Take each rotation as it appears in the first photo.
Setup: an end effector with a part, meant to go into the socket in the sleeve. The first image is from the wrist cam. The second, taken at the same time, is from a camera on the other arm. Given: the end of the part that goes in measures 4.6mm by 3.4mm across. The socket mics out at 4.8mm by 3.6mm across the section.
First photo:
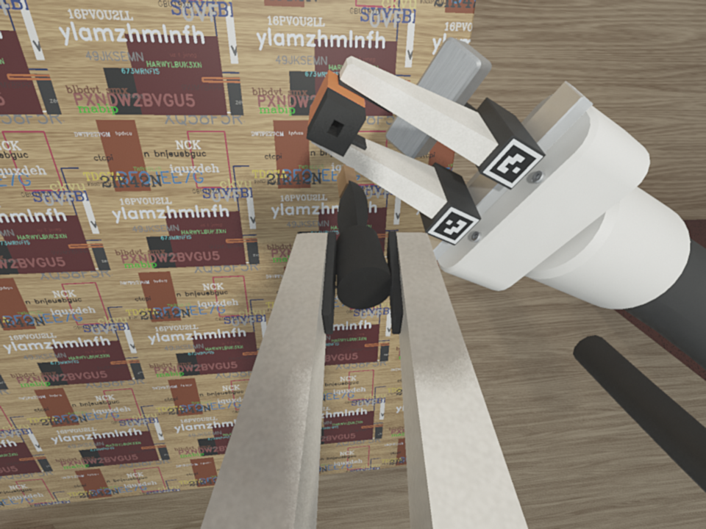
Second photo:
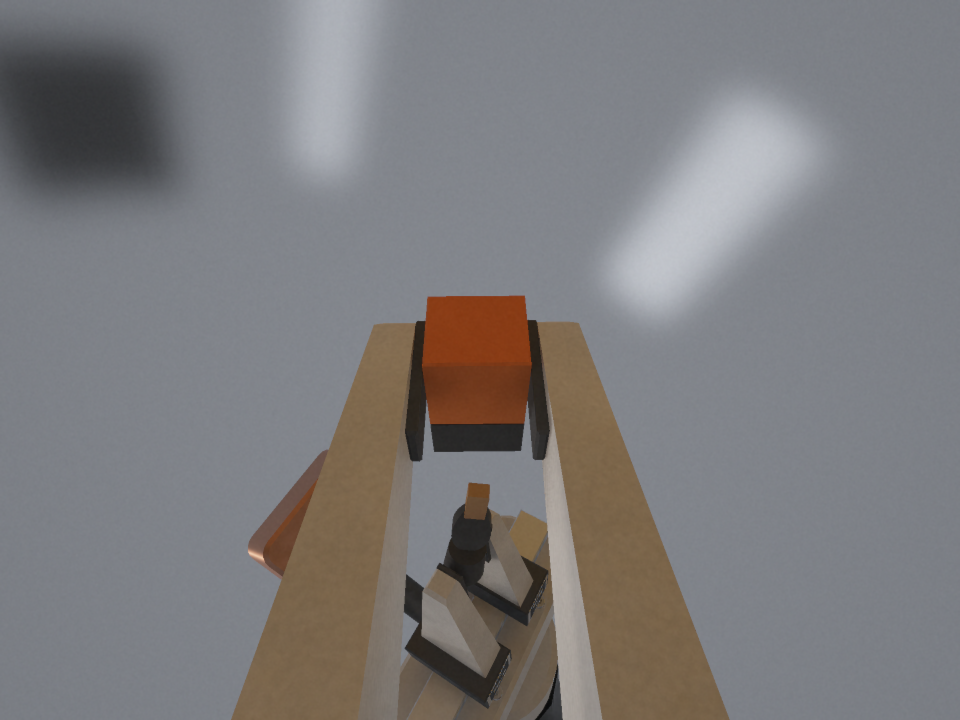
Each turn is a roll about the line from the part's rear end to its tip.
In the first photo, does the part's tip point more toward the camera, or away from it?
away
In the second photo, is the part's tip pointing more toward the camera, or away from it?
toward
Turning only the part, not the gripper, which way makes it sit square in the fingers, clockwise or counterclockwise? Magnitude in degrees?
counterclockwise, 27°
